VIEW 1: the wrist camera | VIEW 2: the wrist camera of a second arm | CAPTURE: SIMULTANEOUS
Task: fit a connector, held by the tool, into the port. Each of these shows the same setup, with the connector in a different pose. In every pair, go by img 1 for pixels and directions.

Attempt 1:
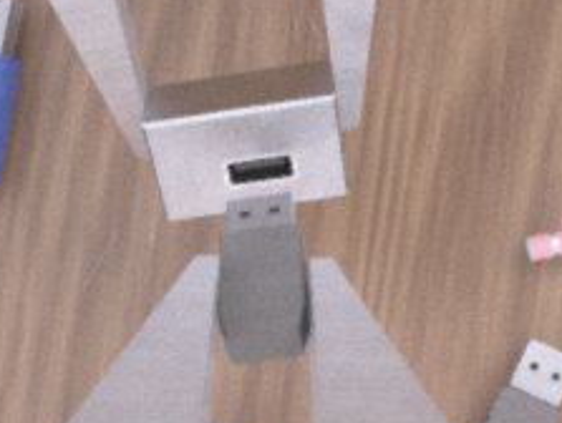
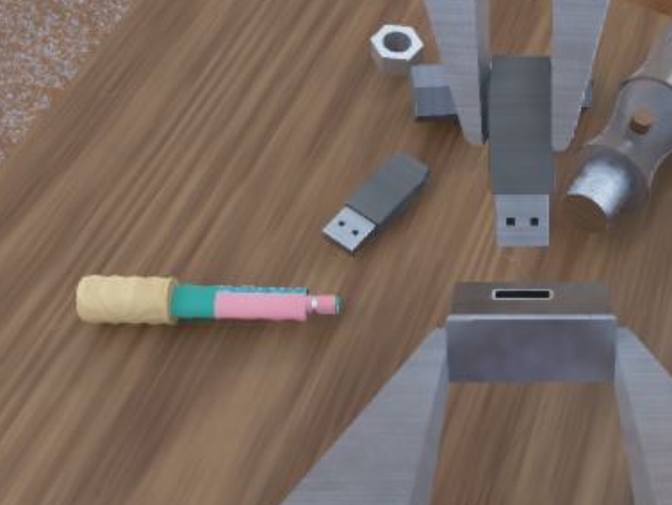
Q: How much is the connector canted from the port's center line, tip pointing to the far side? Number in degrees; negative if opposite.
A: 0.0
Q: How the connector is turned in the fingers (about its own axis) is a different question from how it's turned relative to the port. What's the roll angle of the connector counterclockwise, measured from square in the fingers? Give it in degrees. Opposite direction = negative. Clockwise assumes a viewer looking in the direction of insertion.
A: 10.2
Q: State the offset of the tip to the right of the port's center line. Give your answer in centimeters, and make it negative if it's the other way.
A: -0.01
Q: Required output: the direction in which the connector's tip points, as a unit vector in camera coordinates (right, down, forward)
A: [-0.03, -0.58, 0.81]

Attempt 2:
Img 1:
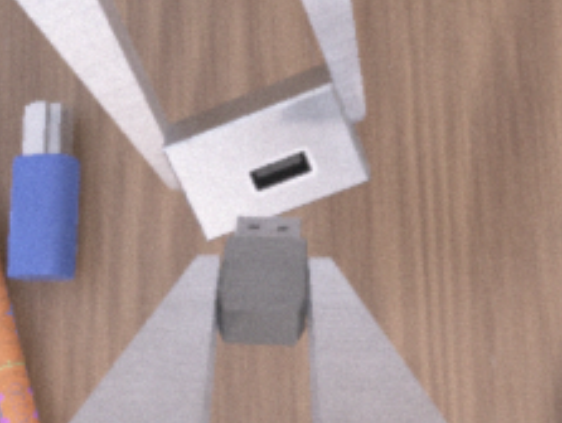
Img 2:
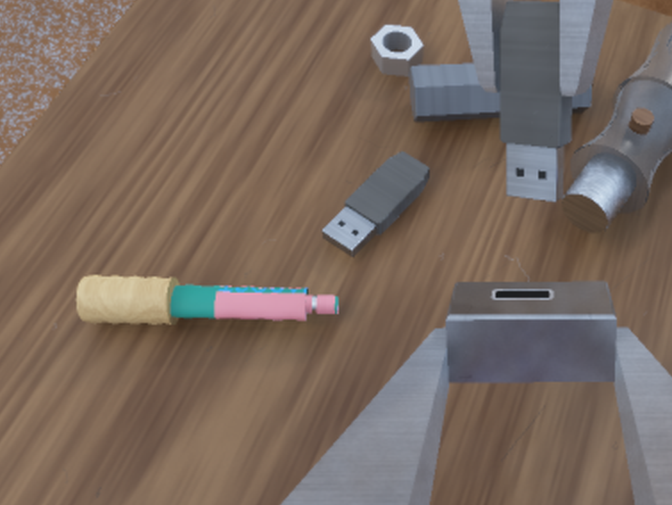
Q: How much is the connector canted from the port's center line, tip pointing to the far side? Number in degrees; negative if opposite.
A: 1.8
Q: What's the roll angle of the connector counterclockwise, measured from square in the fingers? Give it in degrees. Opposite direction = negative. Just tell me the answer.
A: 0.0
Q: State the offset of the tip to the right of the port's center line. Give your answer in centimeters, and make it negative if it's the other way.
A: -0.22
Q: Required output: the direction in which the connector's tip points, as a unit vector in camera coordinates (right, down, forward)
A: [0.02, -0.40, 0.91]

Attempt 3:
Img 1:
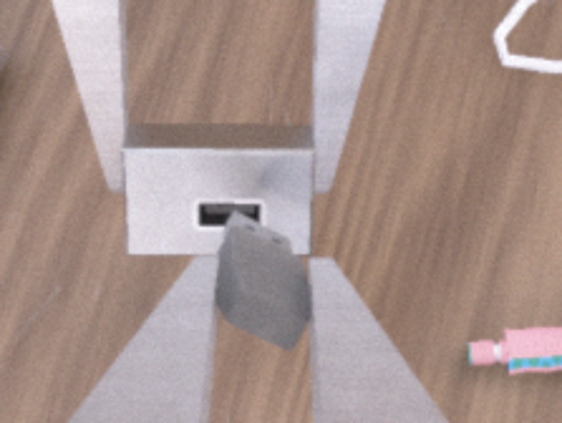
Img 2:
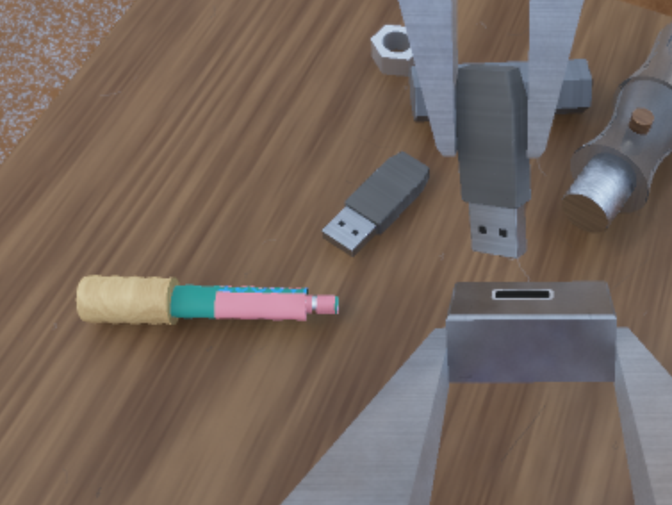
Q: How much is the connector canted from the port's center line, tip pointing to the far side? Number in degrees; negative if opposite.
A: 4.9
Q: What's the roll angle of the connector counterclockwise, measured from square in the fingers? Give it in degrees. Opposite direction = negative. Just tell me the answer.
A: -27.2
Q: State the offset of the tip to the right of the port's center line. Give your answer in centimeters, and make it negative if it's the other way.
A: 0.52
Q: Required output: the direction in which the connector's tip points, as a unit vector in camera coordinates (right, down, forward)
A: [-0.06, -0.35, 0.94]

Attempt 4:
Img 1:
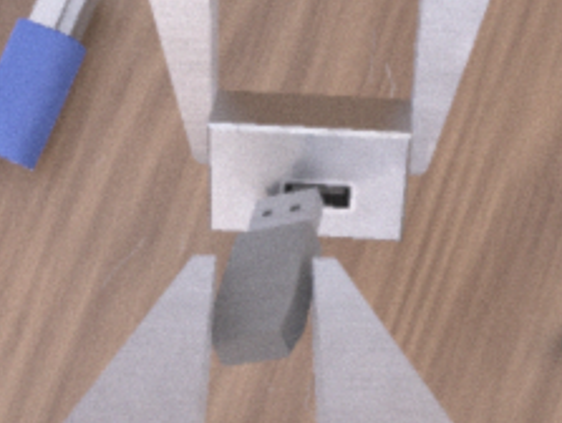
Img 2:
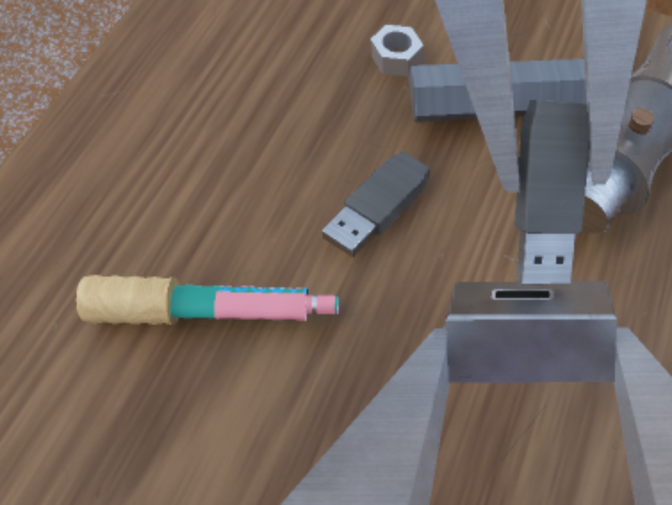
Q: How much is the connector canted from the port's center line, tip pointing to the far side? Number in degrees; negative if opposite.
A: -6.3
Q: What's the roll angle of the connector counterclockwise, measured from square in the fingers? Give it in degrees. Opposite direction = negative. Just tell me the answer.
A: 20.8
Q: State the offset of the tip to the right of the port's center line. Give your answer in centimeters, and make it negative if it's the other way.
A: -0.48
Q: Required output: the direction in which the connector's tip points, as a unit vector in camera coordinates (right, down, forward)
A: [0.16, -0.60, 0.79]

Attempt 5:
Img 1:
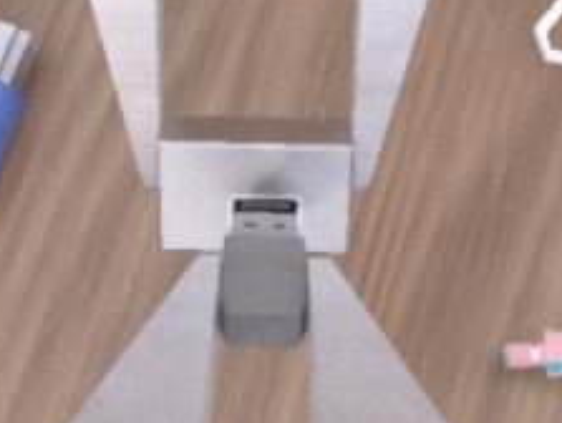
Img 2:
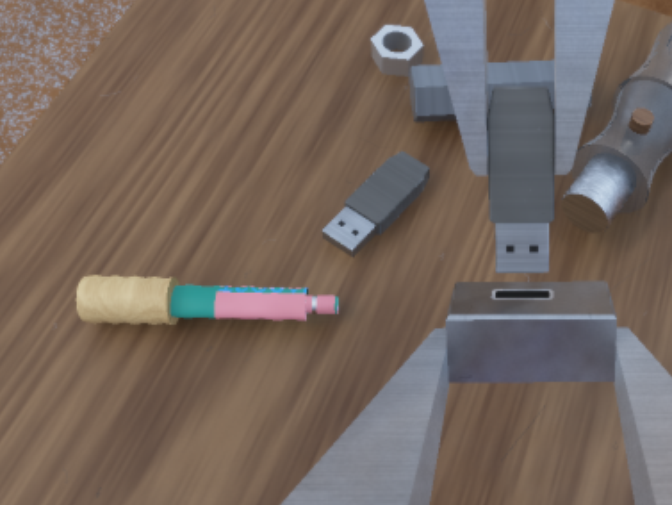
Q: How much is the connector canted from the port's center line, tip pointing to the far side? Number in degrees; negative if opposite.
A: 0.0
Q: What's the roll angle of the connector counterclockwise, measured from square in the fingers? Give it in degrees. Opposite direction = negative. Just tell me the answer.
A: 0.0
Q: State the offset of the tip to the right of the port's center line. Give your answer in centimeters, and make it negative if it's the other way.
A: 0.00
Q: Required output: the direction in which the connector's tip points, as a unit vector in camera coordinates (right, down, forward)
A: [-0.01, -0.43, 0.90]
